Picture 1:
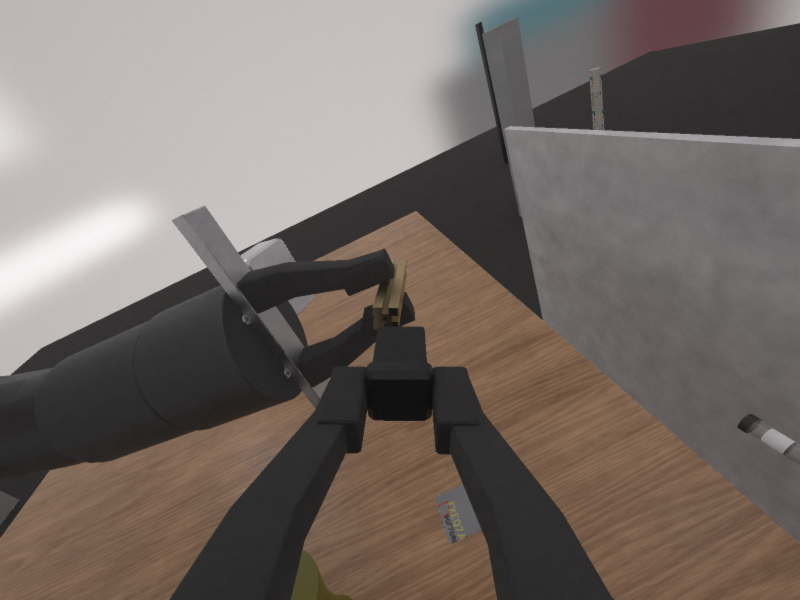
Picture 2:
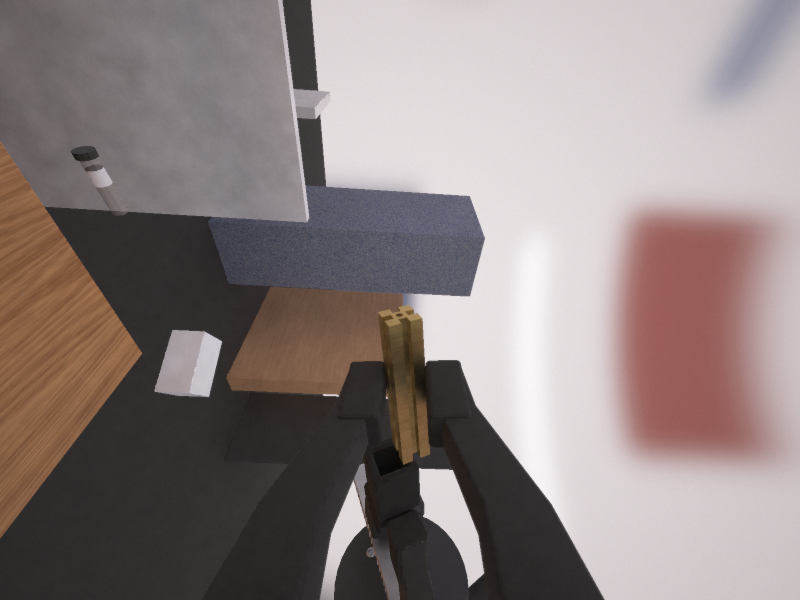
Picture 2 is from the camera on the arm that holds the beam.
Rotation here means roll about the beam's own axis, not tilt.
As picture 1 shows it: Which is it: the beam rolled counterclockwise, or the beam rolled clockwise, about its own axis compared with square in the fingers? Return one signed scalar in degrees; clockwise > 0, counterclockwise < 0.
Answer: 23
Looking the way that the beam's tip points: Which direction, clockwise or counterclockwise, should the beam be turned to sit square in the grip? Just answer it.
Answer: Clockwise
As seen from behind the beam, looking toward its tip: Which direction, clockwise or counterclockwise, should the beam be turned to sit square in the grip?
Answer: Clockwise
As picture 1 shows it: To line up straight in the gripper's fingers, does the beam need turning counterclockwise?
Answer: Yes
